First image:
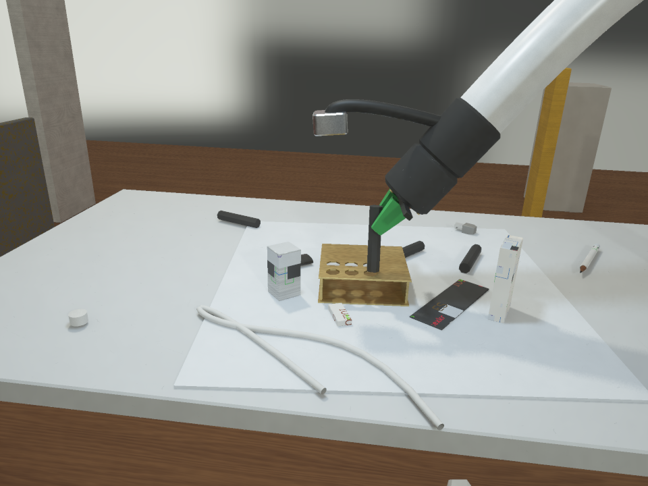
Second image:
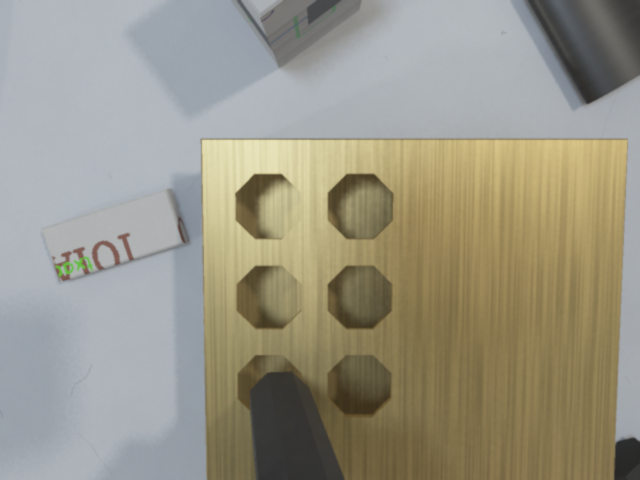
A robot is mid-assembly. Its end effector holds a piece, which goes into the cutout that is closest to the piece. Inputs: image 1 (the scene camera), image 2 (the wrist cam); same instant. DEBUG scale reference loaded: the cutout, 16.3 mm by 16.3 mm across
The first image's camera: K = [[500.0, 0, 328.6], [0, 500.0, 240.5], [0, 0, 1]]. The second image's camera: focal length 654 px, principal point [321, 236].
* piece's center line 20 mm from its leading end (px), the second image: [286, 430]
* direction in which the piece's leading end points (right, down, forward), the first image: [-0.02, 0.97, 0.25]
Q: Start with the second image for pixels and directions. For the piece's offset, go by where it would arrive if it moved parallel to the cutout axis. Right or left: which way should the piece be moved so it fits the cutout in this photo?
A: left
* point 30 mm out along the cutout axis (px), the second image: [258, 432]
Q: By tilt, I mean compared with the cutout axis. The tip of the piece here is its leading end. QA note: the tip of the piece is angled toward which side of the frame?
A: Left
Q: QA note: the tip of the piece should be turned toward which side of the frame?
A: Right
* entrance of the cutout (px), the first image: [370, 273]
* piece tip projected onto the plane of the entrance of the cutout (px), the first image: [372, 272]
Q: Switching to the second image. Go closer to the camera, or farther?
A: Closer.
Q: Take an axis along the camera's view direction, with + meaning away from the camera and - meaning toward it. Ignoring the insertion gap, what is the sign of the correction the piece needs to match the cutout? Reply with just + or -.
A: -
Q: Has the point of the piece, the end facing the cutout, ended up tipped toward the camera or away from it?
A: Away from it
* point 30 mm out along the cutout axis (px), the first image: [372, 250]
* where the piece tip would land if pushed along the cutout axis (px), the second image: [280, 397]
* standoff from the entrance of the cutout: 2.3 mm
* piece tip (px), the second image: [279, 400]
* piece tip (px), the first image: [372, 270]
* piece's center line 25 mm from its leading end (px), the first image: [373, 250]
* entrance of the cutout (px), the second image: [269, 386]
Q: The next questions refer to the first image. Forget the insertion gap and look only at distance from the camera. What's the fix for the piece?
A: Move it toward the camera.
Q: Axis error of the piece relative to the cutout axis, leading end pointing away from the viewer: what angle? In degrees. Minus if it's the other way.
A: -8
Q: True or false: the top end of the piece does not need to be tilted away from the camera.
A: True
